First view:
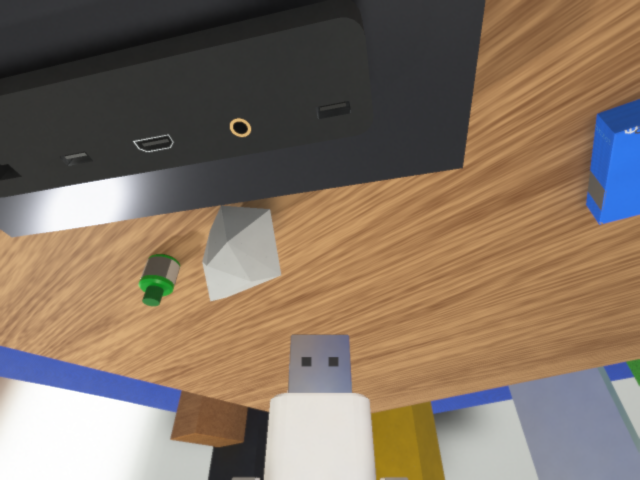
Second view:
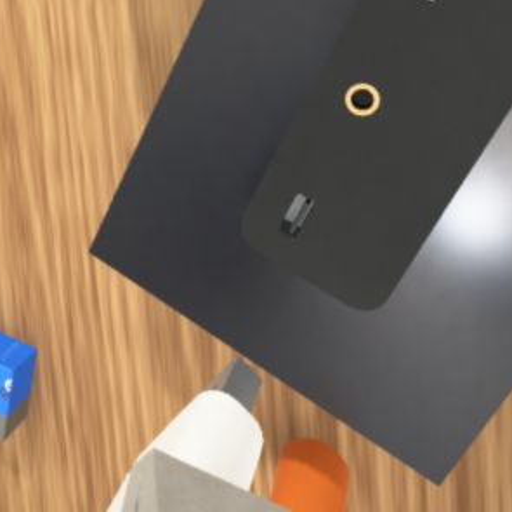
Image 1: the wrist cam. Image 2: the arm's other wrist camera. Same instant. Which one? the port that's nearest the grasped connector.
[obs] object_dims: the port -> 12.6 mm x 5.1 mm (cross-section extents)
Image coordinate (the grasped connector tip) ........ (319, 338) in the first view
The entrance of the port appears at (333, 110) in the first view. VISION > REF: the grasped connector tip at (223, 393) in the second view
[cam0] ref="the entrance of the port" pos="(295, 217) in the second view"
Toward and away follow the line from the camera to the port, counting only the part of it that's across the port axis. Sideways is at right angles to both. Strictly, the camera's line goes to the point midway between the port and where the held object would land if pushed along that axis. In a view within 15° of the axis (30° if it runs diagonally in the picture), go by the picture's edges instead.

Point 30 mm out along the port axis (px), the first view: (335, 162)
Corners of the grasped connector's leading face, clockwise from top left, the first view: (290, 334), (349, 334), (347, 342), (292, 342)
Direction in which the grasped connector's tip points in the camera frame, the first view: [0.00, -0.78, 0.63]
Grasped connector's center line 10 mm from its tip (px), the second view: (202, 441)
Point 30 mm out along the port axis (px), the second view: (275, 258)
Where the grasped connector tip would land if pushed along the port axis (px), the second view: (308, 205)
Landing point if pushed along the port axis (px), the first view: (319, 109)

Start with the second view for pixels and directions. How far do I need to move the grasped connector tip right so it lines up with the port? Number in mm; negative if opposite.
-2

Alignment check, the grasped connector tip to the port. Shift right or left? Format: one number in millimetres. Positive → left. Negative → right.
2

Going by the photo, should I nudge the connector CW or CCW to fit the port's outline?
Nudge it 12° CCW.

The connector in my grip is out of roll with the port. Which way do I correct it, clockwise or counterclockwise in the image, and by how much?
Counterclockwise, by 12°.

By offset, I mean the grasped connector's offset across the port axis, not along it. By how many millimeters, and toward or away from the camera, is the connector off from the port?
5 mm toward the camera.
